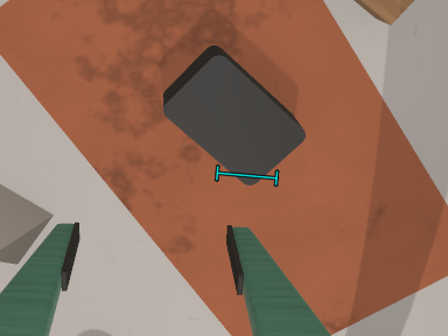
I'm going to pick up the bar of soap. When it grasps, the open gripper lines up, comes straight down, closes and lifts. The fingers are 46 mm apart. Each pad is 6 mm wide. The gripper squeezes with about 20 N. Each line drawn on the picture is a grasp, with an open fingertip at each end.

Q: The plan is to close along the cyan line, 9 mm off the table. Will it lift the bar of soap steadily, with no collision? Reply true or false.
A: false
